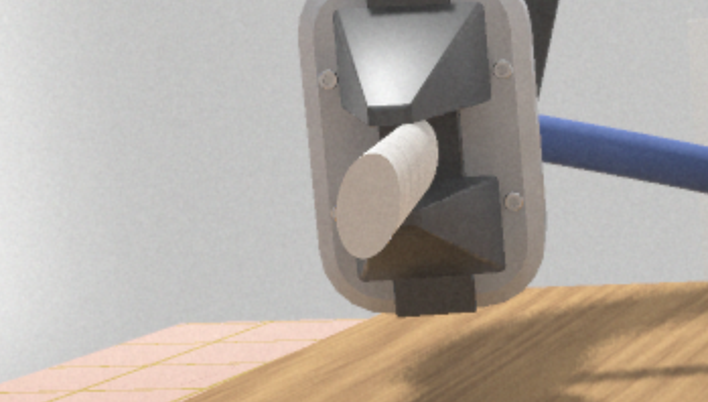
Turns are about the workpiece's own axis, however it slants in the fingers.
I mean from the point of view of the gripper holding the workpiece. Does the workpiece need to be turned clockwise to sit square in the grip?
yes
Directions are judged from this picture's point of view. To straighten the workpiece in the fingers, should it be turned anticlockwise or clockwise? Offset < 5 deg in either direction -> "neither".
anticlockwise
